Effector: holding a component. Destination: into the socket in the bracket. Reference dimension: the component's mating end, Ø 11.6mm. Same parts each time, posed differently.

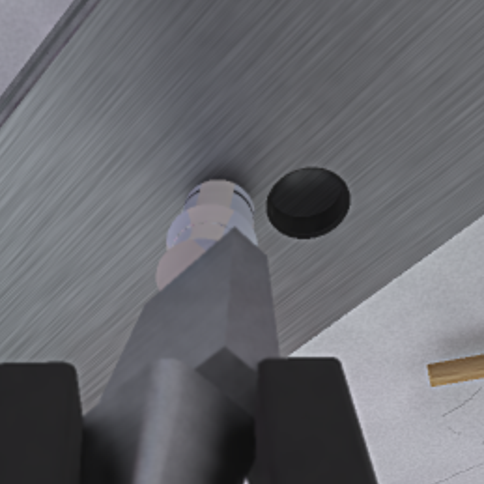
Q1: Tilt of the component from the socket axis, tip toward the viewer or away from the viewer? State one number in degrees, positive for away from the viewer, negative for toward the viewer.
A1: 6
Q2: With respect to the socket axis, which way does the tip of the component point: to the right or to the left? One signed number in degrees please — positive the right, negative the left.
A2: 6
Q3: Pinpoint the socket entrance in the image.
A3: (307, 204)
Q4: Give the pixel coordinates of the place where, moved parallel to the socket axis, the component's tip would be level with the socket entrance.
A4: (219, 203)

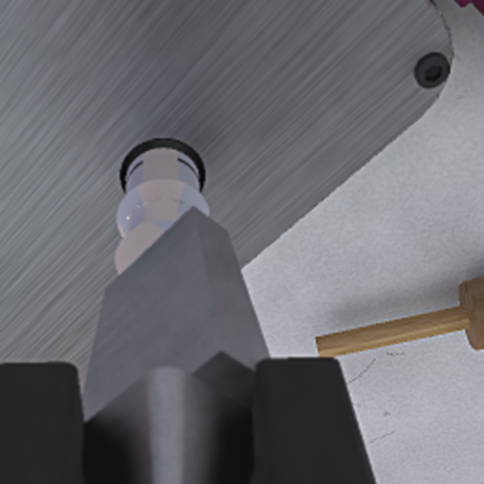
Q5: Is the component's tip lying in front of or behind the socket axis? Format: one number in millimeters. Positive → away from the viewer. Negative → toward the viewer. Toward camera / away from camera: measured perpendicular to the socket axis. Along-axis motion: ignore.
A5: 0
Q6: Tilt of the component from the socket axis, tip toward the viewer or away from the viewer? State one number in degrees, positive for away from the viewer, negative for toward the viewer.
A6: 0
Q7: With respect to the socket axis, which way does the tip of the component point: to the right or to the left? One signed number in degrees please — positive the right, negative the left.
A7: 0
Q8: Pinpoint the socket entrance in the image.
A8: (162, 176)
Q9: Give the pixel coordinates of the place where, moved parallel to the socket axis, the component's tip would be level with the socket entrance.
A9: (162, 176)

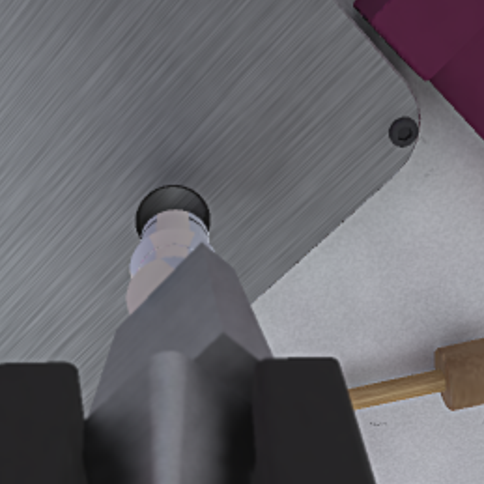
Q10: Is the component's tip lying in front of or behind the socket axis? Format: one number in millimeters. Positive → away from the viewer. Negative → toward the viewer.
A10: -2
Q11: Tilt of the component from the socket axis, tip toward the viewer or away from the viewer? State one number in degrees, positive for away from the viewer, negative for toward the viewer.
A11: 0
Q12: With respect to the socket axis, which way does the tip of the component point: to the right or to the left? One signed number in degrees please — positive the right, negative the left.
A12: 2
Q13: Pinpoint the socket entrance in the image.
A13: (172, 221)
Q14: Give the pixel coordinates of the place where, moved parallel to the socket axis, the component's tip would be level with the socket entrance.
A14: (173, 211)

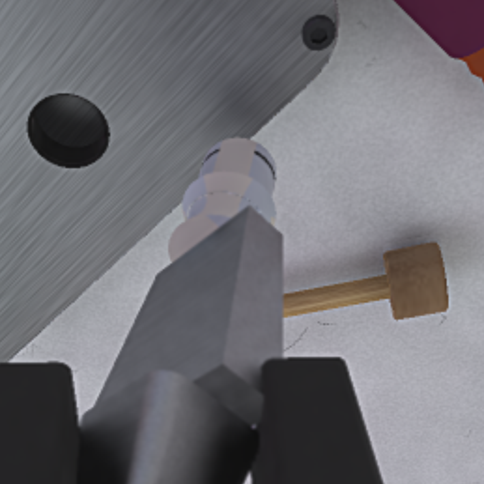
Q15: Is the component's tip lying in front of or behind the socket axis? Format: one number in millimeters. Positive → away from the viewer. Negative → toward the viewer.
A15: -3
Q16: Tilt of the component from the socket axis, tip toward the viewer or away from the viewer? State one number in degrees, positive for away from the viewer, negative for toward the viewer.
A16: -3
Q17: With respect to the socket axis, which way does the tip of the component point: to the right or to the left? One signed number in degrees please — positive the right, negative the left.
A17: 9
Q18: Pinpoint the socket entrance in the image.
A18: (68, 132)
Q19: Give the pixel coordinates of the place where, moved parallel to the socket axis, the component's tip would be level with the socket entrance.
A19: (239, 133)

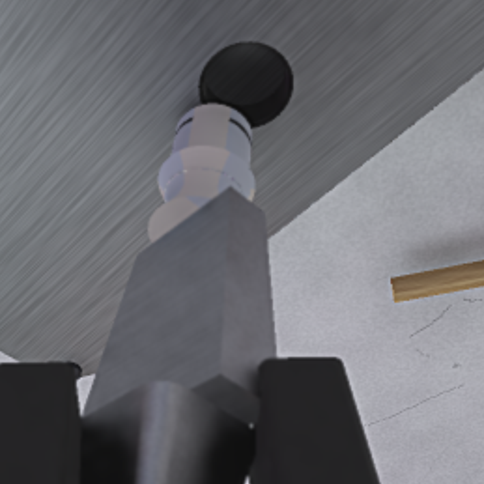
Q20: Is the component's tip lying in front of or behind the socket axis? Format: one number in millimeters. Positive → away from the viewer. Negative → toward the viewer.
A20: 6
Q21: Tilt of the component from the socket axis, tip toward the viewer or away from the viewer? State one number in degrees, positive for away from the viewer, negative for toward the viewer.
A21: -6
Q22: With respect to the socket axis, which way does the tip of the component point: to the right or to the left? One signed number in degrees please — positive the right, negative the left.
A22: 7
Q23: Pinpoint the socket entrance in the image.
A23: (245, 87)
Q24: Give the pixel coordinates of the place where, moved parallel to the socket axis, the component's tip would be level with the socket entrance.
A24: (214, 129)

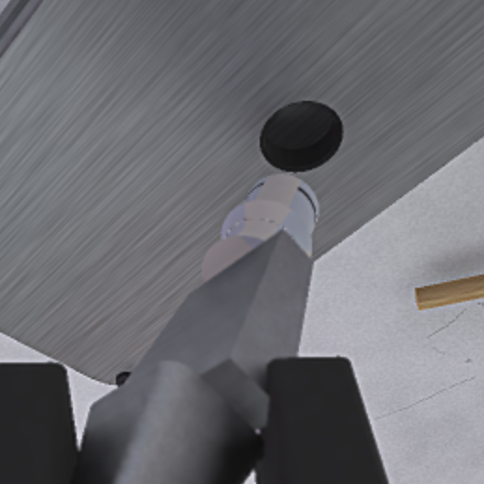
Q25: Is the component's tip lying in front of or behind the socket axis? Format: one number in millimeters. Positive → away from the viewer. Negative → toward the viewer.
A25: 2
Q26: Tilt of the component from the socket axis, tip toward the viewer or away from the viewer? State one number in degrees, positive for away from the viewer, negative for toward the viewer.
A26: 13
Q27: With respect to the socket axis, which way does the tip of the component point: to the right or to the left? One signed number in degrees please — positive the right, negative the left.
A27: 18
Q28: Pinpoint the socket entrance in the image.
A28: (301, 138)
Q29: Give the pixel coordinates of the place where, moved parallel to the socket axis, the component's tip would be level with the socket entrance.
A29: (275, 155)
